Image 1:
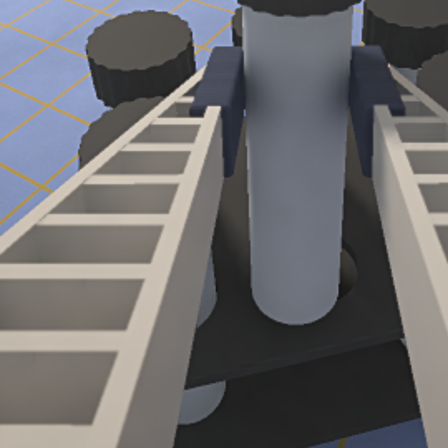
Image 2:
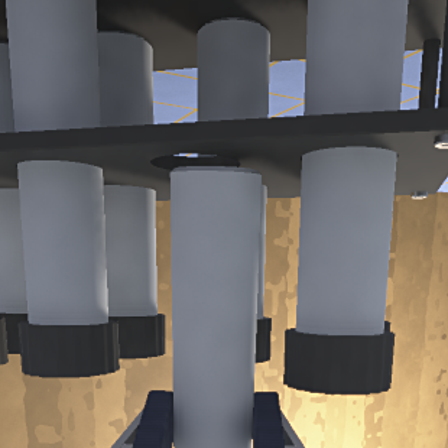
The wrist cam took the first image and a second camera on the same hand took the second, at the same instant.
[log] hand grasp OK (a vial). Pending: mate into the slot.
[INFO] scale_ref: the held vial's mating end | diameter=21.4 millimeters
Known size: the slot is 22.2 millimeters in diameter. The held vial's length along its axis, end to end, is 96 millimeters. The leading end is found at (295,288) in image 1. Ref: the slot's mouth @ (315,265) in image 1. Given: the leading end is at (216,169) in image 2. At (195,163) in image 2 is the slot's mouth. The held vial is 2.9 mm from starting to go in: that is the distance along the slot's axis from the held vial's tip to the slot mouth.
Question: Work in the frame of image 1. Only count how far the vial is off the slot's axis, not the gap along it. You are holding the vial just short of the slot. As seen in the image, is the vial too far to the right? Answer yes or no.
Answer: No

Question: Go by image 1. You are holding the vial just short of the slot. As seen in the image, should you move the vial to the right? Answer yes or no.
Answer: Yes

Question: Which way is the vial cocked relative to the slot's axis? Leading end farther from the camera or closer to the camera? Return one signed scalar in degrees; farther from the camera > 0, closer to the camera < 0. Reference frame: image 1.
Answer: -5.7

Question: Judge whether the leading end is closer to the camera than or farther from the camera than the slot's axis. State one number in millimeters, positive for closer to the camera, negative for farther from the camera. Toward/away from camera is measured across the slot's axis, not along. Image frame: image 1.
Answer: 8.8

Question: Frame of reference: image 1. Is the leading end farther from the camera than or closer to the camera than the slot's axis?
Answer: Closer
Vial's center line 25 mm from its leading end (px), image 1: (295,212)
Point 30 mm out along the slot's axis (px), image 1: (317,185)
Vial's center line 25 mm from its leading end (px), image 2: (214,279)
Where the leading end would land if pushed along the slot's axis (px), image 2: (216,156)
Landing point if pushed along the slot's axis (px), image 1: (295,295)

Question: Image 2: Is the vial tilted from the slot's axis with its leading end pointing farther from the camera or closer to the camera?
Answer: Closer

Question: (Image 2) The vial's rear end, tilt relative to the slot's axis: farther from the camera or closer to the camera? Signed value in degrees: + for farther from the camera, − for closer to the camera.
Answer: 5.7

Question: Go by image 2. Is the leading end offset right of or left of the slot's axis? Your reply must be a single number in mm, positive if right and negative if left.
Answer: 4.9
